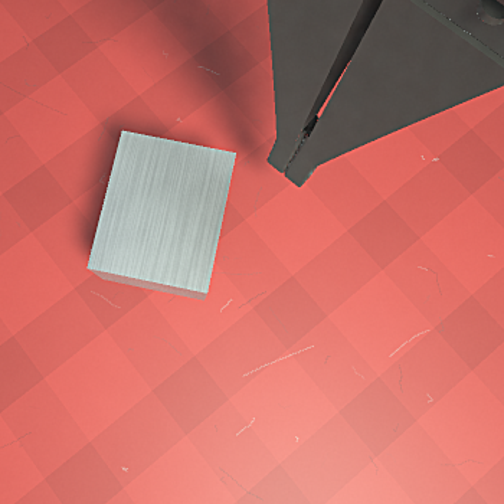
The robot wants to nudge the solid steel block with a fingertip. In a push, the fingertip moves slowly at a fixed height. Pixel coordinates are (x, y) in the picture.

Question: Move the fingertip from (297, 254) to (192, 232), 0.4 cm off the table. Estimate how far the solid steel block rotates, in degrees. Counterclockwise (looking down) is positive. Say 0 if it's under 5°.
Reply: 0
